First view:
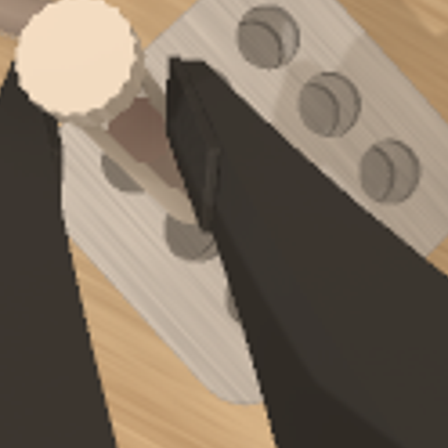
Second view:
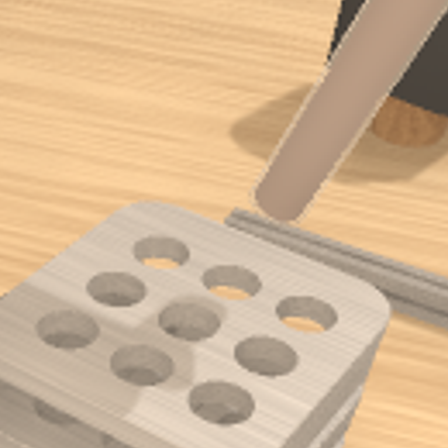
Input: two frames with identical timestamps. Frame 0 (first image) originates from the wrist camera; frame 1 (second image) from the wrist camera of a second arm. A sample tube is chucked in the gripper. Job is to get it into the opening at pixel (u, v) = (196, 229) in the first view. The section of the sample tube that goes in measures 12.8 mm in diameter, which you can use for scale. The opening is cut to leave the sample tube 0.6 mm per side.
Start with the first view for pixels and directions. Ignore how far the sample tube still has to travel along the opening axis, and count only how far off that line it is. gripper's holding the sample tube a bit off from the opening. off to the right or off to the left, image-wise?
to the left
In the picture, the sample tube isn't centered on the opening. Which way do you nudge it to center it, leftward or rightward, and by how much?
Rightward, 2.5 mm
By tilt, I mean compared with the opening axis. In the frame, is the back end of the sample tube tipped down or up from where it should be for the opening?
up
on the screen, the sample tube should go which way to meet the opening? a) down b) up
a
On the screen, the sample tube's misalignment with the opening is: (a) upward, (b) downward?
(a) upward
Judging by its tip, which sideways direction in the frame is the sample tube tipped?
Right
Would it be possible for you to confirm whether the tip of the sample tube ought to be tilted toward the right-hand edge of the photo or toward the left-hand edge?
It ought to be tilted toward the left-hand edge.
